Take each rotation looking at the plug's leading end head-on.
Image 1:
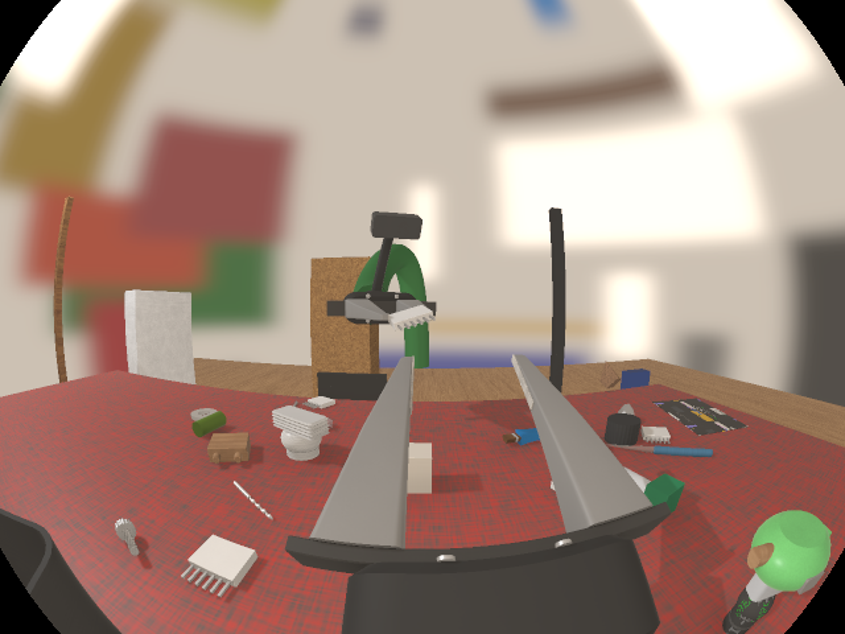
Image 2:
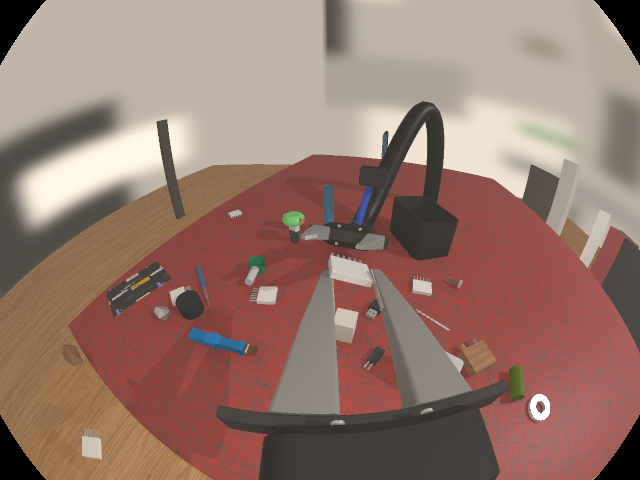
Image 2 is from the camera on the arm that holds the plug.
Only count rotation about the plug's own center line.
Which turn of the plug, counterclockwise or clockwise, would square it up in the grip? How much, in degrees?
17° clockwise
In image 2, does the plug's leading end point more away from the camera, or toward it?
Away
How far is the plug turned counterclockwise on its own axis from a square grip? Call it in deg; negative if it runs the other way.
17
